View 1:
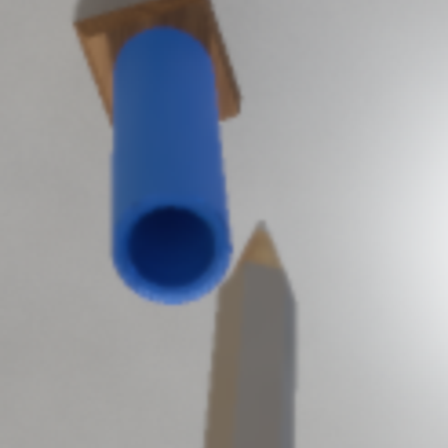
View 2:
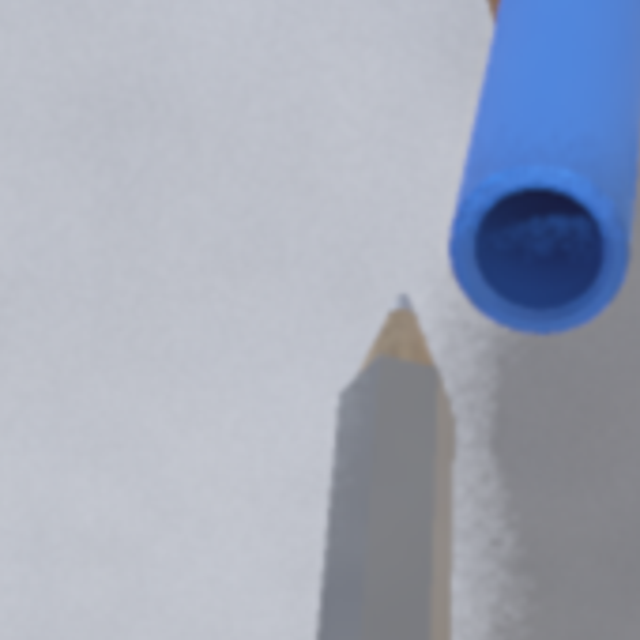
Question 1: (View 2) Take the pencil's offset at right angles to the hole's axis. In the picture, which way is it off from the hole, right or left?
left

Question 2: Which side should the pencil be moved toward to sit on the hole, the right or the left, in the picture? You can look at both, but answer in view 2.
right

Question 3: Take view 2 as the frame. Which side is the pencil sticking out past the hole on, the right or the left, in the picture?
left

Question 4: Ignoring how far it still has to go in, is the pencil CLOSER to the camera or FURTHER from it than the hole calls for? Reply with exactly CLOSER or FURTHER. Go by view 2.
FURTHER

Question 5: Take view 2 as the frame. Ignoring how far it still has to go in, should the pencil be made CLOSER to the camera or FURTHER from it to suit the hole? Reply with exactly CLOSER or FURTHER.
CLOSER

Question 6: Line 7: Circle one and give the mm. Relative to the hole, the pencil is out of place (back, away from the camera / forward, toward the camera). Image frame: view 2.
Back, away from the camera, 5.8 mm

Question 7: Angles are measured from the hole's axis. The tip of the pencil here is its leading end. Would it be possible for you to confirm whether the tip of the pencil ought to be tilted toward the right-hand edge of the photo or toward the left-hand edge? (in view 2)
It ought to be tilted toward the right-hand edge.

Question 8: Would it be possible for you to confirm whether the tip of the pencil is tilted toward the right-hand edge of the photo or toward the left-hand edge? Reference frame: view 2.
It is tilted toward the left-hand edge.

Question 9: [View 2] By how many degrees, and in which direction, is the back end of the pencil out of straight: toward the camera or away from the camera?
2°, toward the camera
